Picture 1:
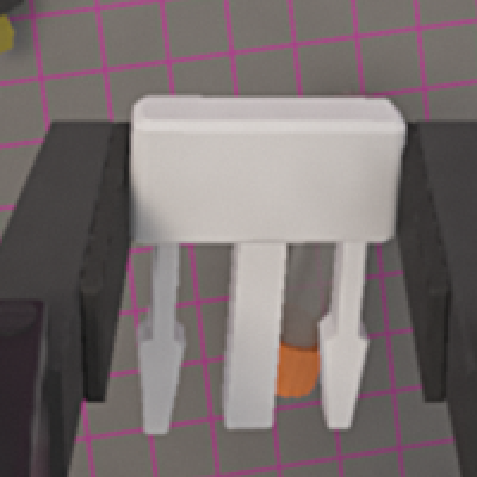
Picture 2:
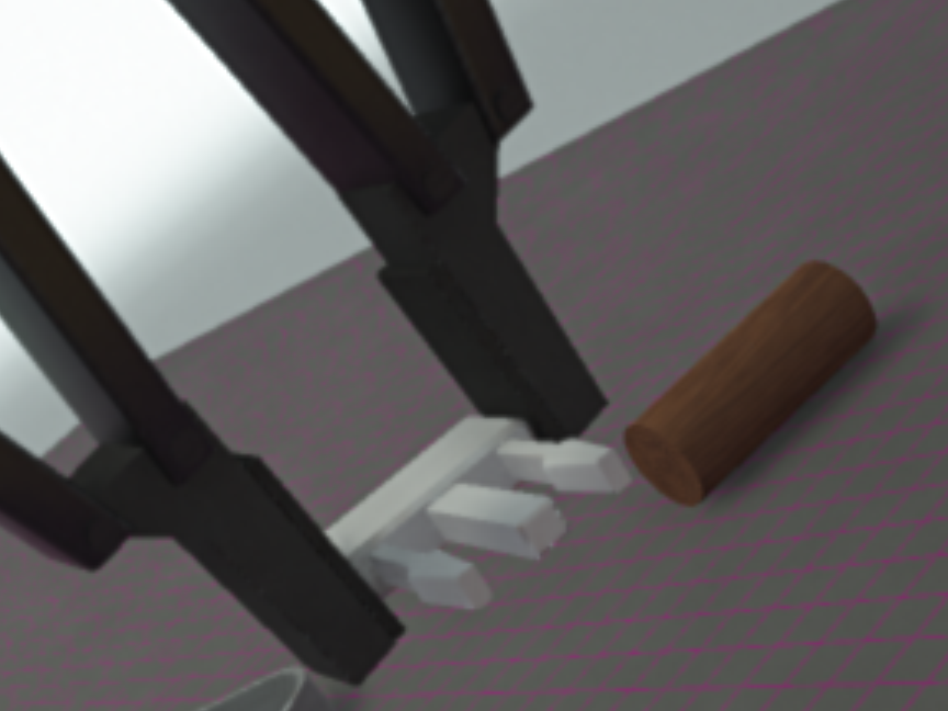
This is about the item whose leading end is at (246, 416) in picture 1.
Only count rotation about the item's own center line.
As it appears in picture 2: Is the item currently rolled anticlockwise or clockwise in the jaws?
Clockwise
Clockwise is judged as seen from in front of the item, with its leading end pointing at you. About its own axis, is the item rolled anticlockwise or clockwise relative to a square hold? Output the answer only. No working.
Clockwise
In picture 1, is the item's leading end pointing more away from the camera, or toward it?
Away
